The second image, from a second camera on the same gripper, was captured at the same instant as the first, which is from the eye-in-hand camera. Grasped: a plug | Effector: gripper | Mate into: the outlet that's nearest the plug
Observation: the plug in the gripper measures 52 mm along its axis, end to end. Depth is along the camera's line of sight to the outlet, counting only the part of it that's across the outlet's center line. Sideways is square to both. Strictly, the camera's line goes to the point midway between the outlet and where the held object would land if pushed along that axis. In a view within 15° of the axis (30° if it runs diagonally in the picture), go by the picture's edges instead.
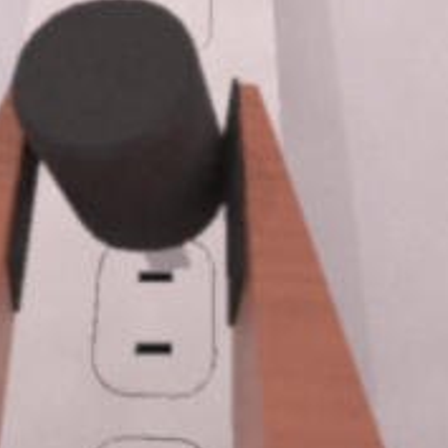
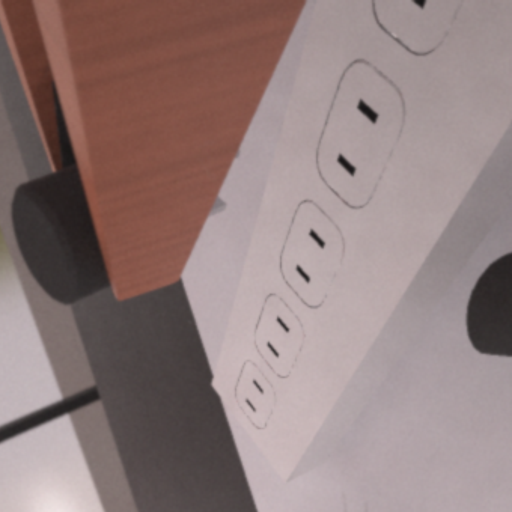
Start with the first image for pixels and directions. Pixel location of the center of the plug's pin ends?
[171, 224]
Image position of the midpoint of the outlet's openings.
[154, 311]
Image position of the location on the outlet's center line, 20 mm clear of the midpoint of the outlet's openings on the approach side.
[147, 269]
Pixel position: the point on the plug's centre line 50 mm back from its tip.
[104, 74]
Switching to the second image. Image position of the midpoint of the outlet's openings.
[356, 139]
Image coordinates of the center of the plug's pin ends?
[225, 173]
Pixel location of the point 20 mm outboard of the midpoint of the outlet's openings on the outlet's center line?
[291, 162]
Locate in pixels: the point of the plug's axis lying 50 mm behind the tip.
[45, 247]
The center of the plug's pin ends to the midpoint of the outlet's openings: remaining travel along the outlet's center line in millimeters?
35.3 mm
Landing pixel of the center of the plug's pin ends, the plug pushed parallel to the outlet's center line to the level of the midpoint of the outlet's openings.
[341, 132]
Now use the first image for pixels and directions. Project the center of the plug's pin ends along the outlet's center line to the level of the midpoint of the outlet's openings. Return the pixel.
[181, 305]
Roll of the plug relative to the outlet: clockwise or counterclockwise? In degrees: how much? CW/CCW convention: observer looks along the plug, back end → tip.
0°
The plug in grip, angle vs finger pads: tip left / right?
Right
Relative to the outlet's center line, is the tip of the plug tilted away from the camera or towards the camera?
Away
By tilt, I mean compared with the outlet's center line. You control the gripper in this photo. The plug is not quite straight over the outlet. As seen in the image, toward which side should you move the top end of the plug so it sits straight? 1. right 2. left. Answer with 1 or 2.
1
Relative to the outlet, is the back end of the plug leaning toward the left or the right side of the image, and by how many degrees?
Toward the left side, 7 degrees
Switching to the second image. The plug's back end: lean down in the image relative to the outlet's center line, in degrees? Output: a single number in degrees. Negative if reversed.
2
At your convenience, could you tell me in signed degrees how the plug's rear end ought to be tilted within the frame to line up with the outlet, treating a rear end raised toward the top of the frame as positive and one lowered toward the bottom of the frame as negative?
+2°
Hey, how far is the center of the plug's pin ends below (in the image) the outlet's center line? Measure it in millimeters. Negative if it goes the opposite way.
-2.5
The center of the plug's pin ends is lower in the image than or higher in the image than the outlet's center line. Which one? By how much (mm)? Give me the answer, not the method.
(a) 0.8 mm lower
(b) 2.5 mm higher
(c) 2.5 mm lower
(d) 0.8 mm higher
b
